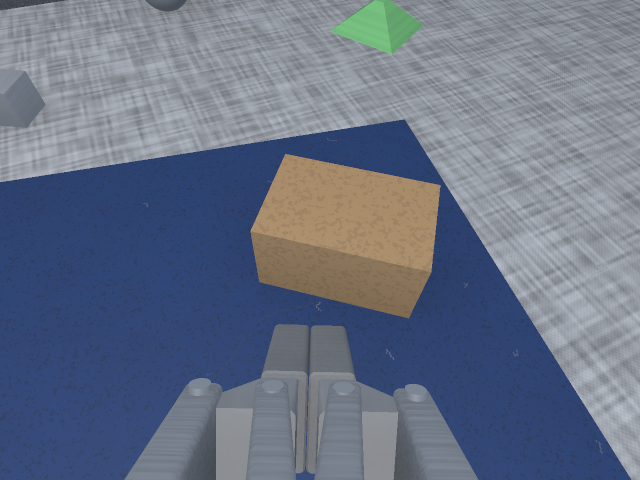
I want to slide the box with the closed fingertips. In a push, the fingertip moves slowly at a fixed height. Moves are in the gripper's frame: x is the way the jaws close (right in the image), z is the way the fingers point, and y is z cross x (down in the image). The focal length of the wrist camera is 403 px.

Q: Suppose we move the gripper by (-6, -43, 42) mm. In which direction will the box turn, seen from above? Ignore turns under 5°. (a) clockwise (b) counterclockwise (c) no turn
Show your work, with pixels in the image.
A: The push goes from (309, 364) to (298, 215).
In the image, it goes mostly up.
The center of mass is at (346, 235). Projected to the push's height, it's at (348, 219).
The push's line passes left of the center of mass.
Pushing up, left of the center of mass, turns it clockwise.
Answer: a

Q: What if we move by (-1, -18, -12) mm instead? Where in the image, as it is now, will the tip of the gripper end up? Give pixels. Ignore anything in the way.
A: (307, 323)

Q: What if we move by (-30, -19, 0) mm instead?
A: (213, 304)
